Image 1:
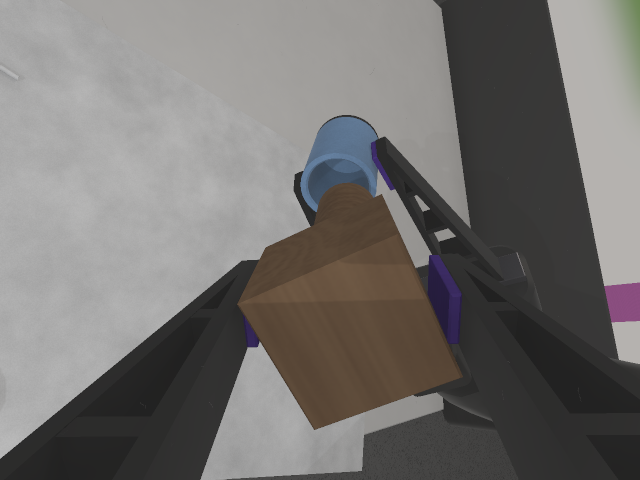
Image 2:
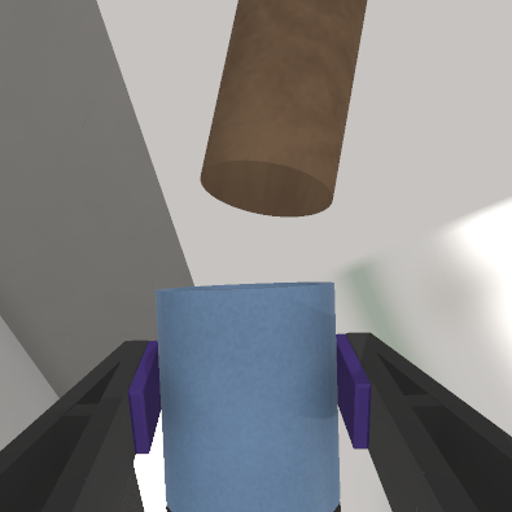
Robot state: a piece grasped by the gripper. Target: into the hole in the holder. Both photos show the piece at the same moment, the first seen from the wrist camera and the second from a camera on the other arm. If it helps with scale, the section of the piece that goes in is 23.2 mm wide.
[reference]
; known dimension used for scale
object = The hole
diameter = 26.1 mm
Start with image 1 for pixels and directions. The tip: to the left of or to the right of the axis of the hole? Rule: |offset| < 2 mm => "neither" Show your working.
Tip at (347, 212), hole at (338, 188)
Gap along the axis ≈ 16.3 mm
Pushed straight in, it lands at (350, 190)
Its miss has a component of 12.8 px to the right
Scale that way ≈ 2.38 px/mm
Offset = 12.8 / 2.38 = 5.4 mm
Final answer: right

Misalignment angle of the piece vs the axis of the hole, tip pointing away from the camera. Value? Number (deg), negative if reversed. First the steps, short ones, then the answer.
If it were straight, the piece would be seen about 34° from end-on
It's seen about 15° from end-on
Its back end leans 34 - 15 = 19° nearer to the camera, so its tip points further from the camera
Final answer: 19

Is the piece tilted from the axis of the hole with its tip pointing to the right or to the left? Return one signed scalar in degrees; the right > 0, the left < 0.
-3

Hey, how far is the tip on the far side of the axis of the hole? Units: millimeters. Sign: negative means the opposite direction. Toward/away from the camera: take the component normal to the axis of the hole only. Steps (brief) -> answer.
Image 1: tip at (347, 212), hole at (338, 188)
Image 2: tip at (265, 191), hole at (243, 286)
Let g be the gap along the axis, d the offset away from image 1's camera, and s the offset to the right in image 1
s ≈ 5.4 mm
In image 1 it looks 8.3 mm out along the axis: 0.51 g + 0.86 d - 0.03 s = 8.3
In image 2 it looks 16.2 mm out along the axis: 1.0 g - 0.02 d - 0.02 s = 16.2
Solving: g = 16.3 mm, d = 0.2 mm
Final answer: 0.2
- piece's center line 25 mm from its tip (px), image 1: (347, 231)
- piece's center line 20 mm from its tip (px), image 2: (285, 87)
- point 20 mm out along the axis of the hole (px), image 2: (239, 174)
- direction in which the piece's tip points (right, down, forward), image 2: [-0.20, 0.97, -0.16]
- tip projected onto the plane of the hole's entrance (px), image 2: (268, 285)
